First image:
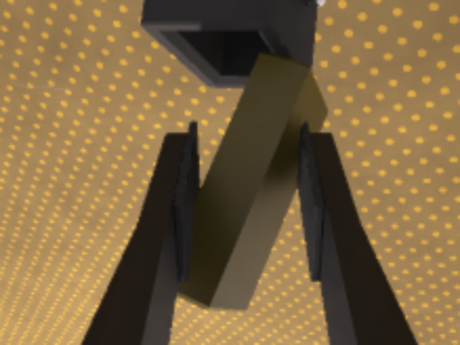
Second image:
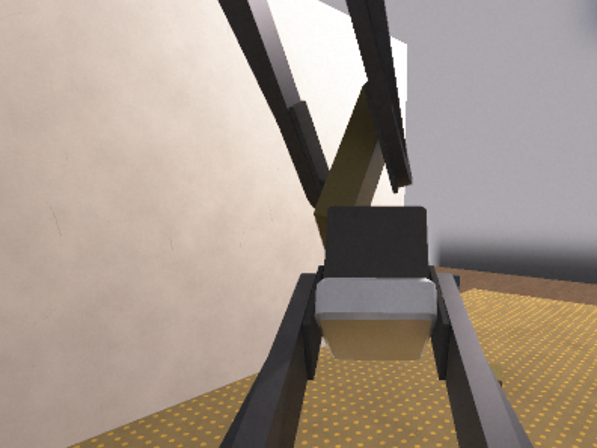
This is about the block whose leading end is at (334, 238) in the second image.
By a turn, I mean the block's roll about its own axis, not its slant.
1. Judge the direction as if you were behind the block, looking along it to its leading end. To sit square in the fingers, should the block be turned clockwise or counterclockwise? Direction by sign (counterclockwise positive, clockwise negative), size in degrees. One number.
-16
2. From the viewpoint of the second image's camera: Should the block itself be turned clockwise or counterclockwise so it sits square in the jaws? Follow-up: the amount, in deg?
counterclockwise, 16°
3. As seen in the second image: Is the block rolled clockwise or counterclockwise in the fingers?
clockwise
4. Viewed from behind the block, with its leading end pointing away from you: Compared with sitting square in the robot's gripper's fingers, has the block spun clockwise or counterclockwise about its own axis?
counterclockwise
